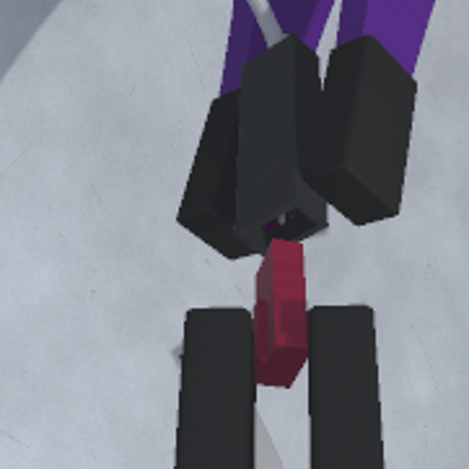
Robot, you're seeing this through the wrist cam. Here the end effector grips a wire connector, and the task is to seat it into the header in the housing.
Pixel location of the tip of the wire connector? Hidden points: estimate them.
[278, 258]
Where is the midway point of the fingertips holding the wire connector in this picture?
[280, 335]
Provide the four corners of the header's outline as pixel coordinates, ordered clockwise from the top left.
[244, 235], [296, 207], [318, 225], [267, 252]
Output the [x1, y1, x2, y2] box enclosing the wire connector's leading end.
[255, 237, 303, 278]
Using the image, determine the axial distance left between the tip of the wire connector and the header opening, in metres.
0.0041 m
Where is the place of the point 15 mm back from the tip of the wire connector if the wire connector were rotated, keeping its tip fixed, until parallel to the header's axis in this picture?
[279, 346]
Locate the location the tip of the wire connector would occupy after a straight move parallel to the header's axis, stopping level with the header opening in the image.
[278, 236]
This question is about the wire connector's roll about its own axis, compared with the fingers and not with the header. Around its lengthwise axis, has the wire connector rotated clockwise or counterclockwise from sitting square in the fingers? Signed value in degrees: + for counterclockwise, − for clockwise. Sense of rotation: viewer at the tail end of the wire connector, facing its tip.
-18
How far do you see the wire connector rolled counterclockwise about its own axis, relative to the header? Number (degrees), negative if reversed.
34
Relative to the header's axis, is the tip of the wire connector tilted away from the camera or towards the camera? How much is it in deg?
towards, 2 degrees
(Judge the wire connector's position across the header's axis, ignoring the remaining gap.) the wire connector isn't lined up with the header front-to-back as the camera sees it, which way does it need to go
forward, toward the camera
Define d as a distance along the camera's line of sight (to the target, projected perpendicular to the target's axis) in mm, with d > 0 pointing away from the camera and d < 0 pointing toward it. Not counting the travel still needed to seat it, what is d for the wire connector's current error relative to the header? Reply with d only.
1.4
